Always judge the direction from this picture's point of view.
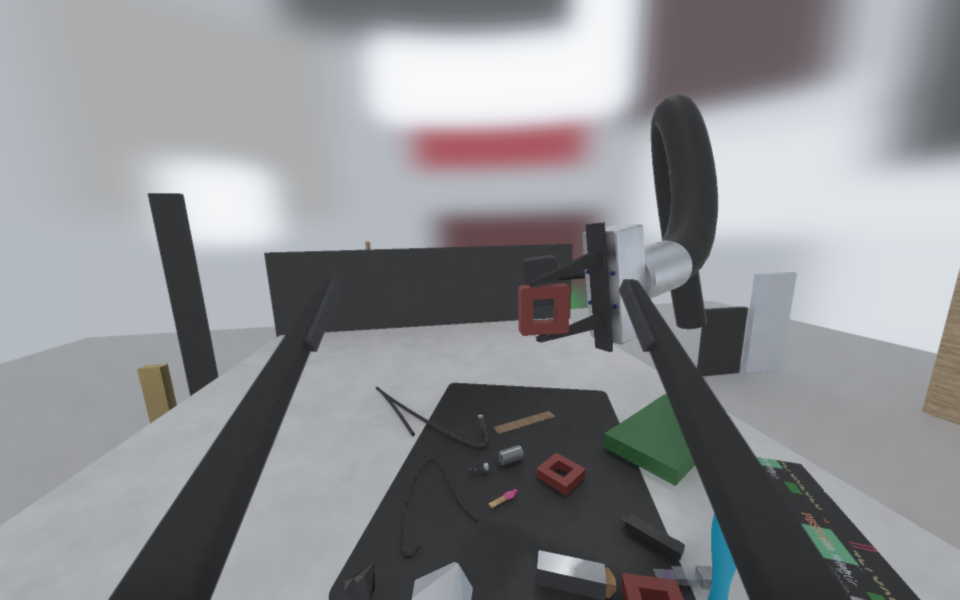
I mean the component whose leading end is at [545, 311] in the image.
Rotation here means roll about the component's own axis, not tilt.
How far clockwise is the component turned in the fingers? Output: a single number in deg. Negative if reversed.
7
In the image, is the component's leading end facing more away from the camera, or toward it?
toward
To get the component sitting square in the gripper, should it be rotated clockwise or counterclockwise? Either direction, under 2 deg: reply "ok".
counterclockwise
